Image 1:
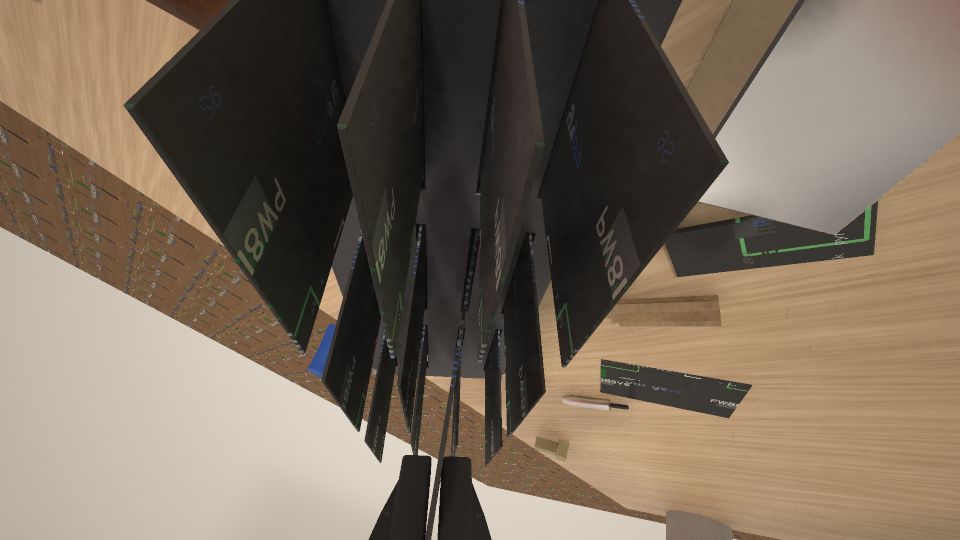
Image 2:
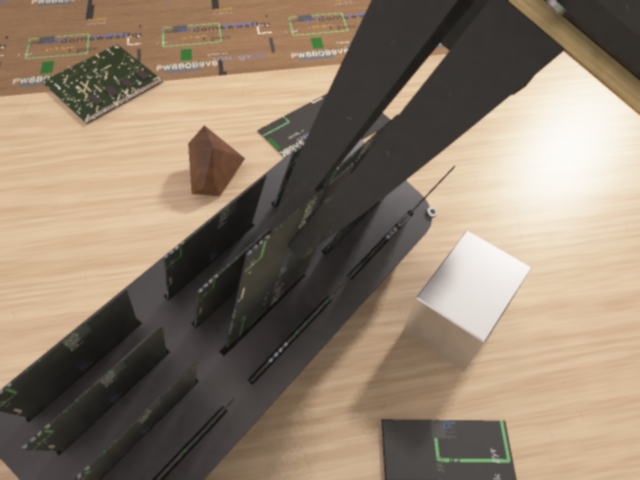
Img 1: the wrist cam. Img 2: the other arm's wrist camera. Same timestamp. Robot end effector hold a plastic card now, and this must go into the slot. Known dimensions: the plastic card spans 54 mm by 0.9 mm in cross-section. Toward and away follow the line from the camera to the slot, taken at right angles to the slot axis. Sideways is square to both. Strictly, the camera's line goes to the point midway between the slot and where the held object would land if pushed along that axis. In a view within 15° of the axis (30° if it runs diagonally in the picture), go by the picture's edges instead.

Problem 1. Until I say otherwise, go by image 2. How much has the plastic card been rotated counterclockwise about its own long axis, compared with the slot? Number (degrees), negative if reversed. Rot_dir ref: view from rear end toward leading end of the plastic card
0

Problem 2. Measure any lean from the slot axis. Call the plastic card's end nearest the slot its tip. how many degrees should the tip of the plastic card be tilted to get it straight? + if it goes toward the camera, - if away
-7°

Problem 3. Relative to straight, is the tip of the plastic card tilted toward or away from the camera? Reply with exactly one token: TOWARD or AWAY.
TOWARD

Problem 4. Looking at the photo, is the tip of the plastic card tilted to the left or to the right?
To the right.

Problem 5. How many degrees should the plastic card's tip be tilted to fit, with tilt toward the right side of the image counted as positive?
-4°

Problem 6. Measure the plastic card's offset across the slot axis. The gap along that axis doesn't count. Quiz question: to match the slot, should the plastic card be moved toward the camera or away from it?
Toward it

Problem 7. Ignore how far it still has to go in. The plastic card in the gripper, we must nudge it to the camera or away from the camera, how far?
To the camera, 1.4 mm.
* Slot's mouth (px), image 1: (469, 276)
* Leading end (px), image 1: (469, 282)
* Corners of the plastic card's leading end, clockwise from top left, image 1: (475, 233), (478, 234), (465, 320), (463, 319)
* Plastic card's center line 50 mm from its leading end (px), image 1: (448, 416)
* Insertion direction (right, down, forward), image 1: [0.02, -0.81, 0.59]
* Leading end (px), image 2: (268, 307)
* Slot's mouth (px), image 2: (264, 311)
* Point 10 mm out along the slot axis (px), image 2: (267, 305)
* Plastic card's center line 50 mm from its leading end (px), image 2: (286, 256)
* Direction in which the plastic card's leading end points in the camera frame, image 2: [-0.23, 0.50, 0.84]
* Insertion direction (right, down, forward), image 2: [-0.24, 0.38, 0.89]
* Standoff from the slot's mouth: 3.6 mm
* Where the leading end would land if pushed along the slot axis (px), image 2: (266, 309)
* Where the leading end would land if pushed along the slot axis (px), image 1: (469, 274)

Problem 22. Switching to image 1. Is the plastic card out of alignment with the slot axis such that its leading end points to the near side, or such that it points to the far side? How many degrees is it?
Far side, 6°

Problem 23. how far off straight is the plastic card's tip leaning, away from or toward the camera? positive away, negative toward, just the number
+6°
